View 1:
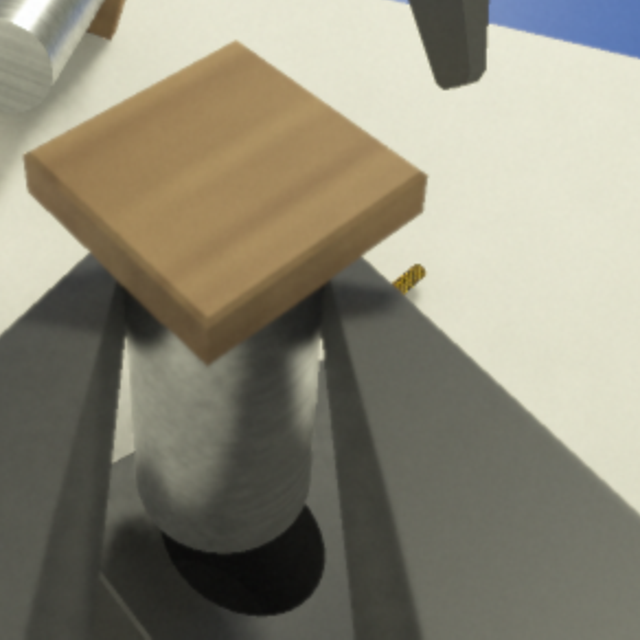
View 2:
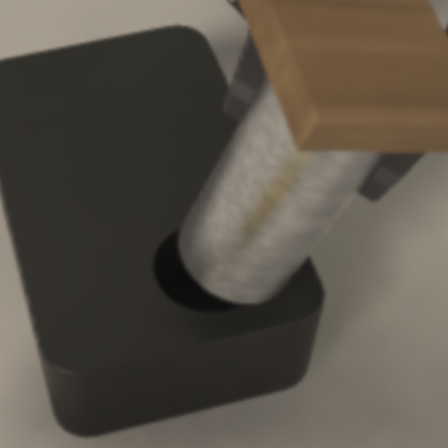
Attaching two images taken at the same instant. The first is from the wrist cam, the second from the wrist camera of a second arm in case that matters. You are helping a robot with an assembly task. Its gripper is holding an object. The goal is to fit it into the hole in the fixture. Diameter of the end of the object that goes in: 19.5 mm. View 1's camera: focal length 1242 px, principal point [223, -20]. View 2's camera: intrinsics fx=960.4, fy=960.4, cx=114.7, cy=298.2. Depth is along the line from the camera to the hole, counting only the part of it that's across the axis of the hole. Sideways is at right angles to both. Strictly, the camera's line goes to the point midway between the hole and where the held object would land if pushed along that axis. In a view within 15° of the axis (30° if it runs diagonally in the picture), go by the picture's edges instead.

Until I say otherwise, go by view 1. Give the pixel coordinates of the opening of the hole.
[243, 534]
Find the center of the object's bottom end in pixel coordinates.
[223, 469]
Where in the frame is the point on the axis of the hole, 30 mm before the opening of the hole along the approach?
[330, 349]
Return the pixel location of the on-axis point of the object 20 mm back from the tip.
[223, 353]
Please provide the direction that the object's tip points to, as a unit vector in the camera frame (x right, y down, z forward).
[0.00, 0.82, 0.58]
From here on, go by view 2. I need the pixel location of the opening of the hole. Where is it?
[209, 265]
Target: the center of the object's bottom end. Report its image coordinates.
[234, 252]
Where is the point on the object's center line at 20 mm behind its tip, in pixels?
[284, 177]
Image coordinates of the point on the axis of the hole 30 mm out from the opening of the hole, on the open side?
[217, 144]
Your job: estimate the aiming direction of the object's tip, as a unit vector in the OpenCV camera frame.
[-0.27, 0.52, 0.81]
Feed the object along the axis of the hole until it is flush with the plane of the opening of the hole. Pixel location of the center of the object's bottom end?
[231, 281]
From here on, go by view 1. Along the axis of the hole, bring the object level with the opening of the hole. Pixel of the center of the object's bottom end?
[202, 516]
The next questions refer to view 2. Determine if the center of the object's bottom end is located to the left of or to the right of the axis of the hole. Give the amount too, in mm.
4.1 mm right
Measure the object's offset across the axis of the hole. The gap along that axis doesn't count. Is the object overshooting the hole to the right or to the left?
right
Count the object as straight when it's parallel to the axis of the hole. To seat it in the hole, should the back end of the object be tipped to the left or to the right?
left
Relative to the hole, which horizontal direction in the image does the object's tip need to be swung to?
Right
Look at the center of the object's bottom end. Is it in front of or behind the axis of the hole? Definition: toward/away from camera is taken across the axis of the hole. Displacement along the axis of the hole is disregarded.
In front
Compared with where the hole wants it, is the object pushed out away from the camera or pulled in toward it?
Pulled in
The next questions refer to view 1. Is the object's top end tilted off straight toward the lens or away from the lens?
Toward the lens, 12 degrees.
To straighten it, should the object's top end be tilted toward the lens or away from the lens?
Away from the lens, 12 degrees.
